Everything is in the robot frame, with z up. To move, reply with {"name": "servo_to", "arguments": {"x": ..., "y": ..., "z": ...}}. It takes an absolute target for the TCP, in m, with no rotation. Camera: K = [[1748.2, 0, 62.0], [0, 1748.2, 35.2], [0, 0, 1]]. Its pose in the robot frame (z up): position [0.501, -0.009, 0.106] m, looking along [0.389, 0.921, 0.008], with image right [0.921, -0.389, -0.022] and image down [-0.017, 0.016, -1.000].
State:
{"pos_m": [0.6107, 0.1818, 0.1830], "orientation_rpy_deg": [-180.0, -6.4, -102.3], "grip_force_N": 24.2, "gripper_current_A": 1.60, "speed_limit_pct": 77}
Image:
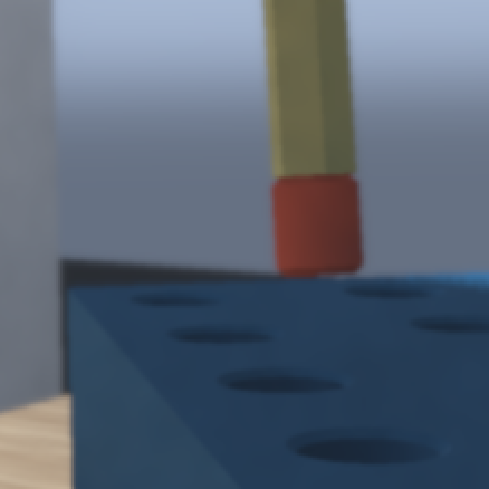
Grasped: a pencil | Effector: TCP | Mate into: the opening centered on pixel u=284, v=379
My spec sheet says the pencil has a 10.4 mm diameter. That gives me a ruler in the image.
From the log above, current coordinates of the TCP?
[0.6107, 0.1818, 0.1830]
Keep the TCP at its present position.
{"name": "servo_to", "arguments": {"x": 0.6107, "y": 0.1818, "z": 0.1830}}
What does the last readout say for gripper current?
1.60 A
